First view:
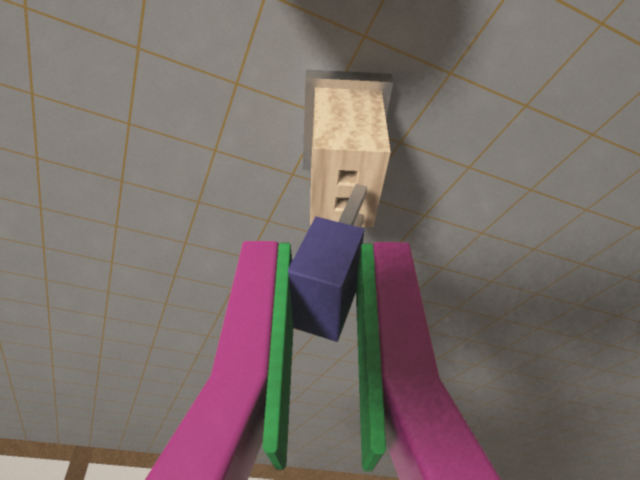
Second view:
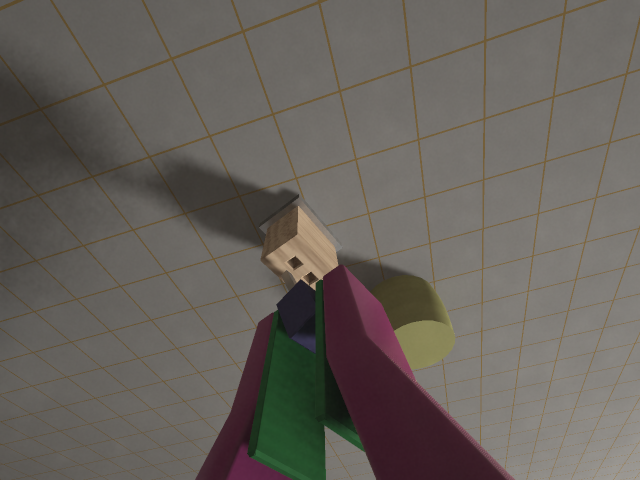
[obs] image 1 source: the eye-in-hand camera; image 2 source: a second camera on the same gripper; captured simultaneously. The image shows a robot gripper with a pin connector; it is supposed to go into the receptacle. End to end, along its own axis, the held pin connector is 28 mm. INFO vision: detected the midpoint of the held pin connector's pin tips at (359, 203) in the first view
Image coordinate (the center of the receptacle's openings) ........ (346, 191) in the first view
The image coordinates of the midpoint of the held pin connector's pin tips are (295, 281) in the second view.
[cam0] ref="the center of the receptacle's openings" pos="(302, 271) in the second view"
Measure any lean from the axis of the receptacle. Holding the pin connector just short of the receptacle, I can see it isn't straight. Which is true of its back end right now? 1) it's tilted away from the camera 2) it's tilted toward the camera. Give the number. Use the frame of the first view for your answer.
2
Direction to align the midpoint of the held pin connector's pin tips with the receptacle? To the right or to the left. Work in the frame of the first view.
Left
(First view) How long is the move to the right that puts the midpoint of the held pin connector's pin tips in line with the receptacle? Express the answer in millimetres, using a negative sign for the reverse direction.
-3
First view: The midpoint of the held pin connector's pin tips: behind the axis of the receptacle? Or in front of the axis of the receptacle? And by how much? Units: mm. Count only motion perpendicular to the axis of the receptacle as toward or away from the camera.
0 mm
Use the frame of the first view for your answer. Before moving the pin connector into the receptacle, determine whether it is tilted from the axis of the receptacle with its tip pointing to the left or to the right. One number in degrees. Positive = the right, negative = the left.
19
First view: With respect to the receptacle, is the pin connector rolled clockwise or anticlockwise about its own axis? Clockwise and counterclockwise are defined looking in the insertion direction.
Anticlockwise
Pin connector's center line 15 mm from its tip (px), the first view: (337, 255)
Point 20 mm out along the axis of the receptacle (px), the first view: (349, 269)
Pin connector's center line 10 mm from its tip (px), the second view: (304, 298)
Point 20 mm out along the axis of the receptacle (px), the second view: (302, 318)
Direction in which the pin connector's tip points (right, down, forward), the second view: [-0.35, -0.35, 0.87]
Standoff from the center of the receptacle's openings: 3 mm
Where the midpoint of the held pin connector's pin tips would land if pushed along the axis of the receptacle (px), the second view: (295, 275)
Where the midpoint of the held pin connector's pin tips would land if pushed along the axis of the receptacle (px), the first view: (358, 192)
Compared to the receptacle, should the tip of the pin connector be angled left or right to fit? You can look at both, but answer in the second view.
Right.
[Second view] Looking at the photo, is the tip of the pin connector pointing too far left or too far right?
It's pointing too far left.
